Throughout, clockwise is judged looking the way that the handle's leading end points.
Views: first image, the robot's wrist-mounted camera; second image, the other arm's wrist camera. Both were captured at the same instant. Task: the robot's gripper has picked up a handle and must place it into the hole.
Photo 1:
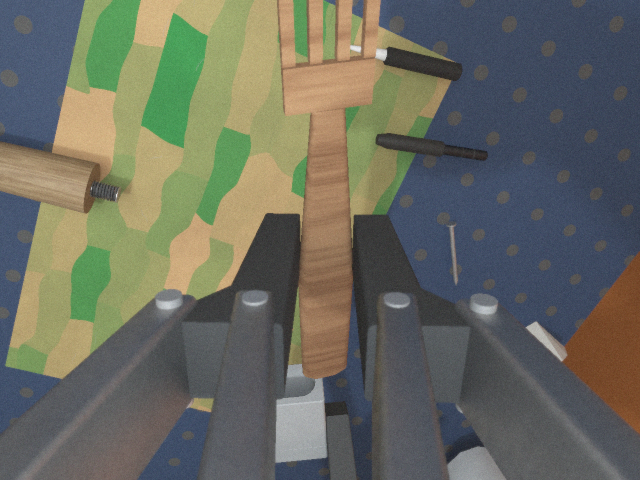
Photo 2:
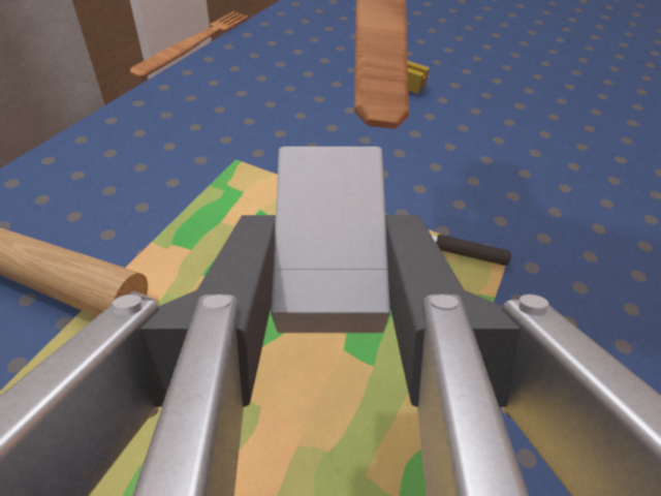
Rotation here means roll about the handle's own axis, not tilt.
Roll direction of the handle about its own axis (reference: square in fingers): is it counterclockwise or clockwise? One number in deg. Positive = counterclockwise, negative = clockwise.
16
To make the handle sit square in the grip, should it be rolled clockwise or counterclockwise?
clockwise
